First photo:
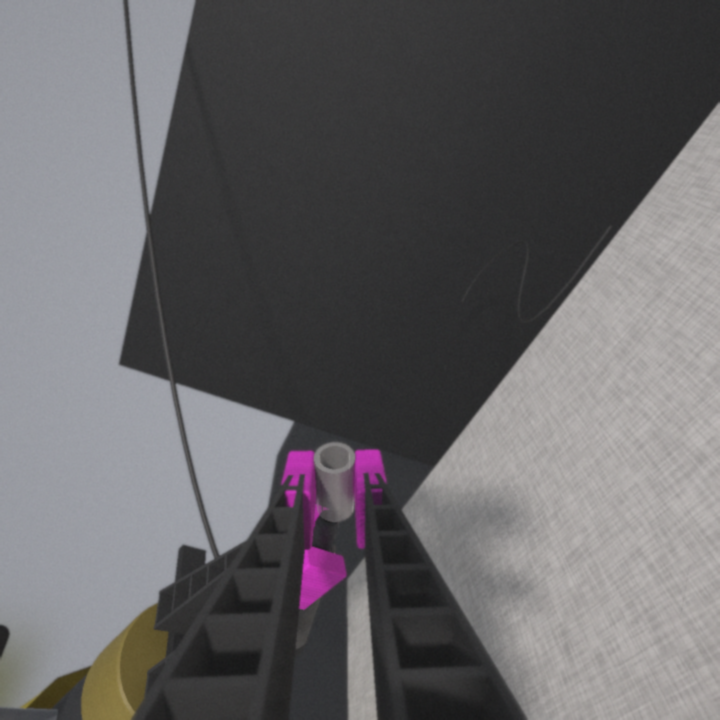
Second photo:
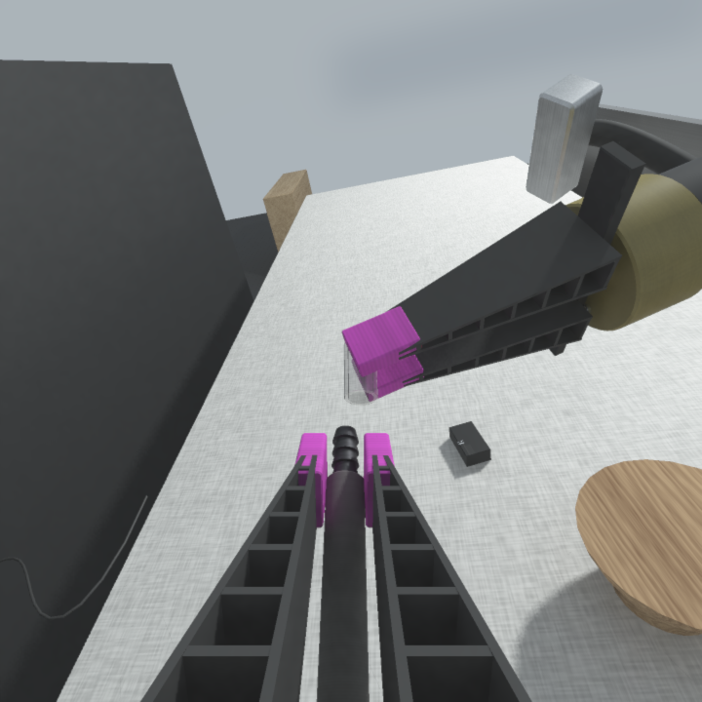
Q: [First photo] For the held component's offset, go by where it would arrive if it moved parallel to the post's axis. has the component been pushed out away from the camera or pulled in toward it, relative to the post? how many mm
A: pulled in toward the camera, 6.3 mm

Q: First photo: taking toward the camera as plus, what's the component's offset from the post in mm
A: +6.3 mm

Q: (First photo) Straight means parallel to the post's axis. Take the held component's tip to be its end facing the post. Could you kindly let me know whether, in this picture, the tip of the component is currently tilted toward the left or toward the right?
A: The tip is tilted toward the right.

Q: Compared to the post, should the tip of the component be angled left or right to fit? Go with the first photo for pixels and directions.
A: Left.

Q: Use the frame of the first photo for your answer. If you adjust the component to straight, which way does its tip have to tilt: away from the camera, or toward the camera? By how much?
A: Toward the camera, 4 degrees

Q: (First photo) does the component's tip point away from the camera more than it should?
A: yes

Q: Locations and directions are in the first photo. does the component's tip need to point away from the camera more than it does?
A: no
